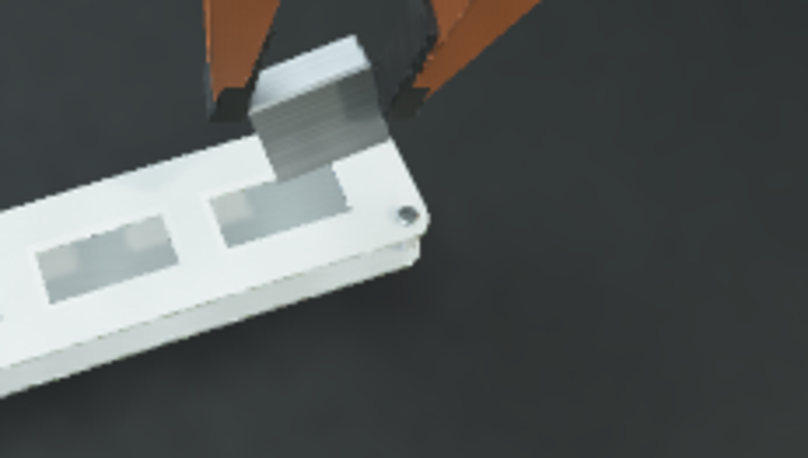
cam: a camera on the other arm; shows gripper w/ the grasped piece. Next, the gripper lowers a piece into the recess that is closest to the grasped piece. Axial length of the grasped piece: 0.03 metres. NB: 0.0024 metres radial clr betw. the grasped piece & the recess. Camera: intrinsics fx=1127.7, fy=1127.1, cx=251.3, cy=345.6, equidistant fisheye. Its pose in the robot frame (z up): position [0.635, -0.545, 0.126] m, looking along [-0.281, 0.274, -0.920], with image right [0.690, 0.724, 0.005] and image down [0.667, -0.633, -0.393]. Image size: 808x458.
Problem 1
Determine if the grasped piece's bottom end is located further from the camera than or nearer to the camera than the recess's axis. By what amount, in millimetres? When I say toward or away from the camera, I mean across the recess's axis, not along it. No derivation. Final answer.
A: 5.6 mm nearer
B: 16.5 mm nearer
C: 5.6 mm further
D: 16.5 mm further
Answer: C
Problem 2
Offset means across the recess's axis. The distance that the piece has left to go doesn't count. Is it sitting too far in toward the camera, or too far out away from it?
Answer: Too far out away from it
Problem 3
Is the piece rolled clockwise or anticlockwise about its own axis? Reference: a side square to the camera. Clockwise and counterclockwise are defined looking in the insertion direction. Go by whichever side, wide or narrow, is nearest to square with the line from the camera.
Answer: Anticlockwise
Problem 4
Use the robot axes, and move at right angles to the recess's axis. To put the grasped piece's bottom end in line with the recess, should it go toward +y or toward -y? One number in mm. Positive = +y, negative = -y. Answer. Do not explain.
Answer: -11.2
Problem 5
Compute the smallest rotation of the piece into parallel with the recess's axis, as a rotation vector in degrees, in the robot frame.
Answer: [-9, 11, 0]
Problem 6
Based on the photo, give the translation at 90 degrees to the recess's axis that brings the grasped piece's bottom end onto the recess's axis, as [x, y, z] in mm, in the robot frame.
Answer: [-4.4, -11.2, 0.0]
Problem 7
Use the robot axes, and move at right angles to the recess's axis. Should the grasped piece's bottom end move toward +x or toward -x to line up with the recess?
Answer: -x
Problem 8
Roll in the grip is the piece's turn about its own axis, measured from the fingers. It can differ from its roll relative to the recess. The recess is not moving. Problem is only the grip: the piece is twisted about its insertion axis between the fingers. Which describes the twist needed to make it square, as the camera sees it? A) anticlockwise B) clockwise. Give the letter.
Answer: B
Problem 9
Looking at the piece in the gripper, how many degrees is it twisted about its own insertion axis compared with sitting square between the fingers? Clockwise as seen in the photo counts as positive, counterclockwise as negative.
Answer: -8°
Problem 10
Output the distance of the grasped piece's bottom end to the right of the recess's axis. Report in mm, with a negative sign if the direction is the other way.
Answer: 10.7
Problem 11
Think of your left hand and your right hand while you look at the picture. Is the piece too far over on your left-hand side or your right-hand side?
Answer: It's too far over on the right-hand side.
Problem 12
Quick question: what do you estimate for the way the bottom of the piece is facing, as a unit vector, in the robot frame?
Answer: [0.20, 0.16, -0.97]
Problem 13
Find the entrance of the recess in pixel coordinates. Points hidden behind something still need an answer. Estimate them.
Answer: (280, 203)
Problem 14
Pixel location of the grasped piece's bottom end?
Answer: (328, 148)
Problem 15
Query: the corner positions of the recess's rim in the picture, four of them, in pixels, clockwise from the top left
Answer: (207, 197), (330, 160), (352, 209), (227, 247)
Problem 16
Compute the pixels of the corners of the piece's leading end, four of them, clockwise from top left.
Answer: (271, 155), (374, 114), (386, 141), (281, 182)
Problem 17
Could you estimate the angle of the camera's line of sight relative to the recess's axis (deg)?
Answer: 30°
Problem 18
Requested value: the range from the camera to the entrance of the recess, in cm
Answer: 28.5 cm
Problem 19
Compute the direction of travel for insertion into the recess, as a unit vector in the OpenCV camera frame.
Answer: [0.00, 0.39, 0.92]
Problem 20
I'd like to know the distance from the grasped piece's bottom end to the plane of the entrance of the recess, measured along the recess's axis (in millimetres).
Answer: 18.6 mm
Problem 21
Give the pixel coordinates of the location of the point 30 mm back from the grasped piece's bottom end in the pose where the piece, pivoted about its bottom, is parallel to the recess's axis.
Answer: (337, 73)
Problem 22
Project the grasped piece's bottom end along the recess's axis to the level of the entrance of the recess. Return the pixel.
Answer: (323, 188)
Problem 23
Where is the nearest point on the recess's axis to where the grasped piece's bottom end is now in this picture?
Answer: (282, 163)
